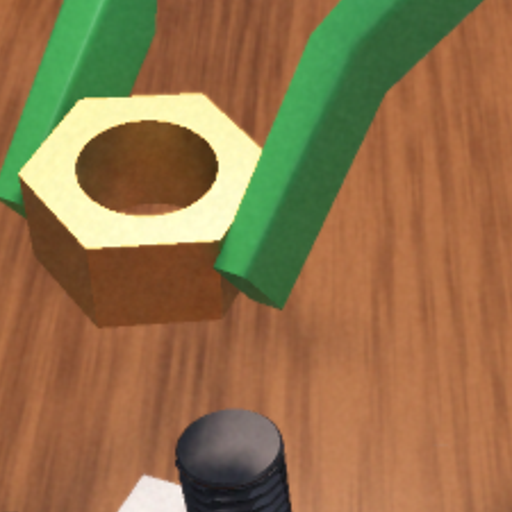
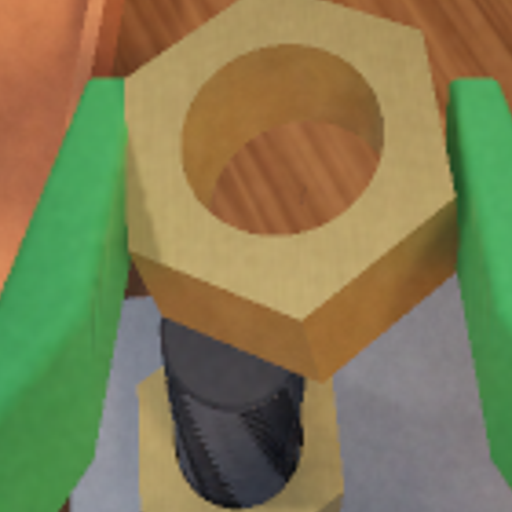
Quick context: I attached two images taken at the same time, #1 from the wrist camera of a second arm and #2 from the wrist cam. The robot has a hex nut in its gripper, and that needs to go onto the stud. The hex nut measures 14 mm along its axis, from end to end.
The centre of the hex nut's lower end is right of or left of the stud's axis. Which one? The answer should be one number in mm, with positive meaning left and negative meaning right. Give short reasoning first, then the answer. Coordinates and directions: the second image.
Bottom at (302, 208), stud at (233, 330)
Gap along the axis ≈ 33.0 mm
Pushed straight on, it lands at (295, 330)
Its miss has a component of 62.5 px right
Scale that way ≈ 9.44 px/mm
Offset = 62.5 / 9.44 = 6.6 mm
Answer: -6.6
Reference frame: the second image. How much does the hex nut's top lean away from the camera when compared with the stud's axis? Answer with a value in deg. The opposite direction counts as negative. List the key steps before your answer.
If it were straight, the hex nut would be seen about 22° from end-on
It's seen about 25° from end-on
Its top leans 25 - 22 = 3° away from the camera, so its bottom points toward the camera
Answer: 3
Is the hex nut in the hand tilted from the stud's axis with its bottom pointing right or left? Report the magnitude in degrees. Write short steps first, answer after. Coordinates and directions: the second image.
Bottom at (302, 208)
10 mm back along its center line: (287, 155)
If it were straight, that would be at (304, 161)
The difference has a component of 17.4 px left
At about 12.09 px/mm, that's 17.4 / 12.09 = 1.4 mm
Its top leans asin(1.4 / 10) = 8° that way, so its bottom points right
Answer: Right, 8°
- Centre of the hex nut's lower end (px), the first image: (154, 249)
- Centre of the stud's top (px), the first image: (228, 445)
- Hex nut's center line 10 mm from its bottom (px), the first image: (149, 189)
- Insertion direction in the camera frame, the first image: [0.05, 0.68, 0.73]
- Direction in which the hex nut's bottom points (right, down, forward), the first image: [-0.05, 0.59, 0.81]
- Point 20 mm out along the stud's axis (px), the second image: (229, 262)
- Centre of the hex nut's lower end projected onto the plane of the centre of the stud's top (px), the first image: (189, 430)
